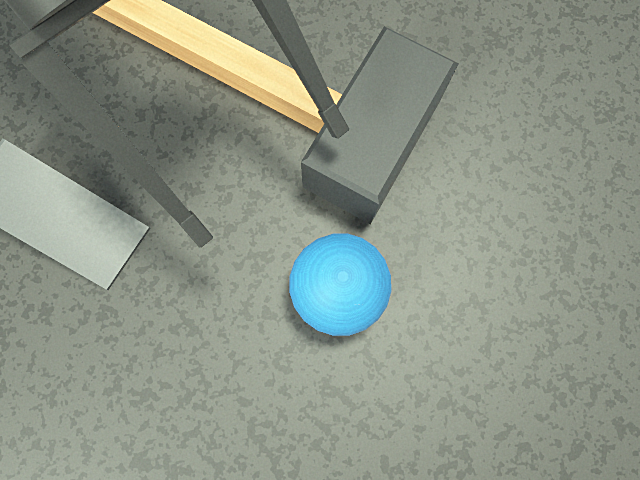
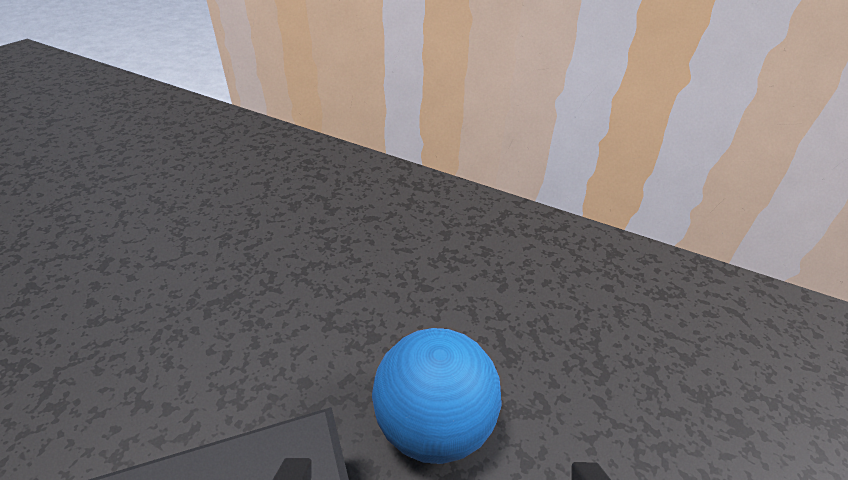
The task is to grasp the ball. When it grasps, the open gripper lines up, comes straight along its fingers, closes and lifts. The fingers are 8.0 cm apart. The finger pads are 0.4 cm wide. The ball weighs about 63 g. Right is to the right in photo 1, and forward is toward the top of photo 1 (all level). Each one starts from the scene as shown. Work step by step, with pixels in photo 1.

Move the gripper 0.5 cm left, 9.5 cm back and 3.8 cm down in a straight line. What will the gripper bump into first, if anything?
Path of the gripper's tip: (275, 185) to (267, 377)
Height above the table: 7.6 cm to 3.9 cm
After 5.9 cm, a finger hits the ball at (327, 248).
Answer: The ball

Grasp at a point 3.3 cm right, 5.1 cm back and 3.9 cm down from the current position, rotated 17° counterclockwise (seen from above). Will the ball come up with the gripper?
Open fingertips: (299, 357) and (374, 236)
Their height above the table: 3.7 cm
Way in: clear.
The fingers overlap it by 2.6 cm from their tips.
Width at the pads: 5.6 cm
Once gripped, the pads press on it about 10° from head-on.
Weight: about 63 g
Center of mass: (340, 284)
The pads can hold that.
Answer: Yes

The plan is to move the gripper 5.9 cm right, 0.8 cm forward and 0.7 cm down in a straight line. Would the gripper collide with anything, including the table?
Path of the gripper's tip: (275, 185) to (389, 176)
Height above the table: 7.6 cm to 7.0 cm
Nothing is in the way.
Answer: No
